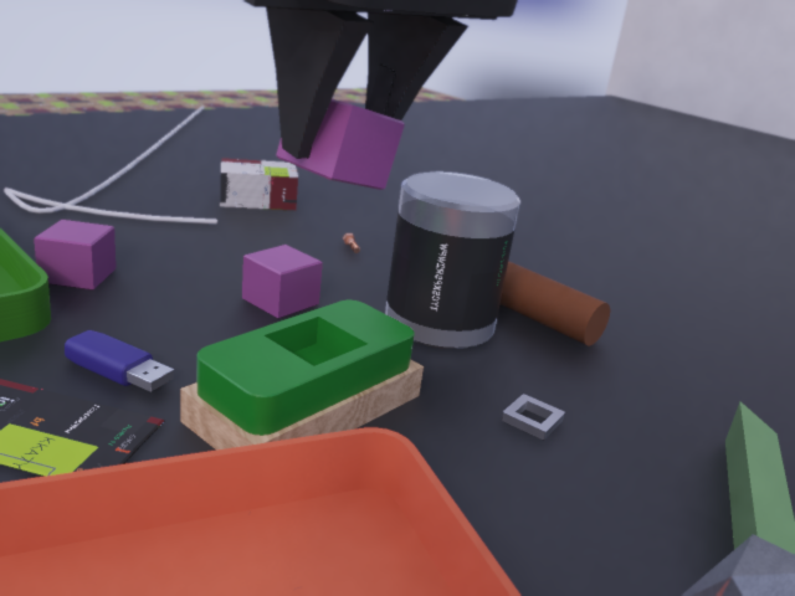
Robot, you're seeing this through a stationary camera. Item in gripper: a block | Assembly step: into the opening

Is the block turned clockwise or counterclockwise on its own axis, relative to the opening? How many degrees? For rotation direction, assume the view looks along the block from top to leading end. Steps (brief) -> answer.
Across its leading end, its midline runs from (305, 164) to (357, 185)
Matched to the opening, that would run from (305, 164) to (357, 185)
So it's rolled about 0°
So: 0 degrees
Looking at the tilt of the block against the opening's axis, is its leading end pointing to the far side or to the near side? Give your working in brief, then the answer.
If it were straight, the block would be seen about 74° from end-on
It's seen about 85° from end-on
Its top leans 85 - 74 = 11° to the far side, so its leading end points to the near side
So: near side
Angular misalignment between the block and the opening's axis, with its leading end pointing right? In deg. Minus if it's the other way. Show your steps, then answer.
Leading end at (330, 174)
20 mm back along its center line: (347, 115)
If it were straight, that would be at (335, 113)
The difference has a component of 12.1 px right
At about 3.12 px/mm, that's 12.1 / 3.12 = 3.9 mm
Its top leans asin(3.9 / 20) = 11° that way, so its leading end points left
So: -11
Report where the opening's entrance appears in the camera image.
(316, 339)
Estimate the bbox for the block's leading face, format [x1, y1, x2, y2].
[278, 158, 381, 189]
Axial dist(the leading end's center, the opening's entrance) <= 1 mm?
no
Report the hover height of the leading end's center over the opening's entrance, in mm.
62.1 mm
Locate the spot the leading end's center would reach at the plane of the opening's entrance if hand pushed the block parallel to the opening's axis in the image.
(316, 339)
